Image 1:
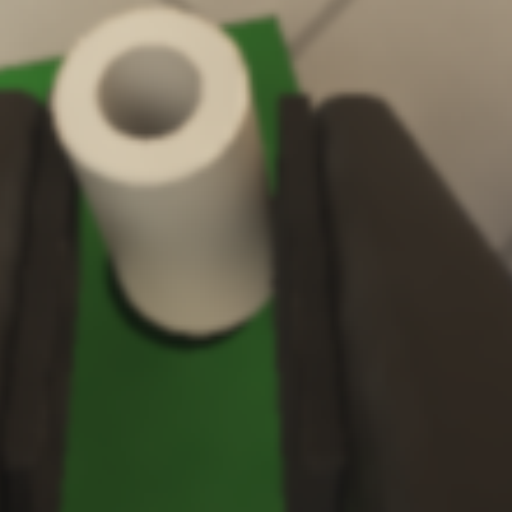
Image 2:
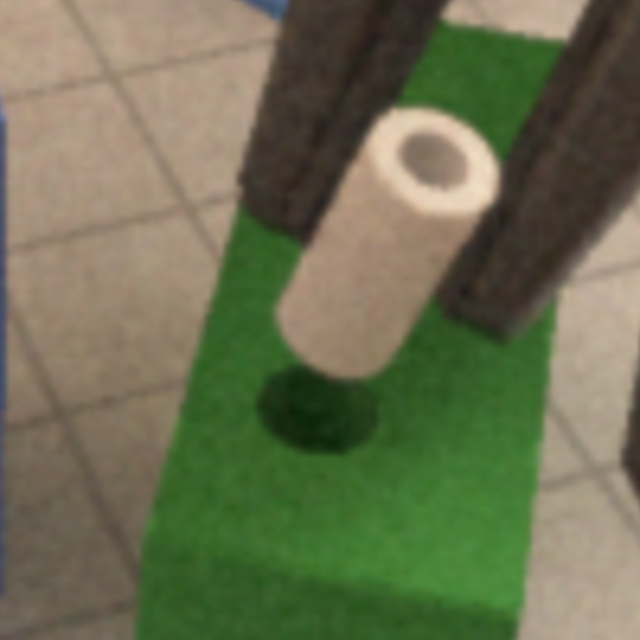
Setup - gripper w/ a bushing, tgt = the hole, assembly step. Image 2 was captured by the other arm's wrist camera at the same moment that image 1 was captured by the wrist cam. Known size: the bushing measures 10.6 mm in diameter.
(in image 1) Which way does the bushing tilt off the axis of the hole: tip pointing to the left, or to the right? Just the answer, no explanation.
Right

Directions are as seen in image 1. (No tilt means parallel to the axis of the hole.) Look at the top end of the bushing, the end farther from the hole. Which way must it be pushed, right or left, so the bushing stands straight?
Right

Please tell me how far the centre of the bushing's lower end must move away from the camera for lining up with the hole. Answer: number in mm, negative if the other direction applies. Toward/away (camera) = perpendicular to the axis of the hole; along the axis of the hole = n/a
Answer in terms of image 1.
2

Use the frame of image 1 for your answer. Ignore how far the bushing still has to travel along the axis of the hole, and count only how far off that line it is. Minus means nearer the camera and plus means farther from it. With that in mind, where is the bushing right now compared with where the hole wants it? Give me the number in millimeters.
-2 mm
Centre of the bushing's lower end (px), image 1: [201, 252]
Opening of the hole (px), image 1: [184, 273]
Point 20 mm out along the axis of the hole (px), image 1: [224, 159]
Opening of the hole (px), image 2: [317, 408]
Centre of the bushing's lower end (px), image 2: [337, 325]
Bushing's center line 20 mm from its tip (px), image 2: [419, 185]
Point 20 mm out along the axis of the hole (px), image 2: [343, 248]
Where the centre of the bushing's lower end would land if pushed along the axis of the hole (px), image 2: [326, 394]
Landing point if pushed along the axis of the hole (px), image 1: [184, 299]

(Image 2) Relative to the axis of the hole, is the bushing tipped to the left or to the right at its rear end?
Right

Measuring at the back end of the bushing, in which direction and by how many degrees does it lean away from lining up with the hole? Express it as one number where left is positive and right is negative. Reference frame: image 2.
-13°
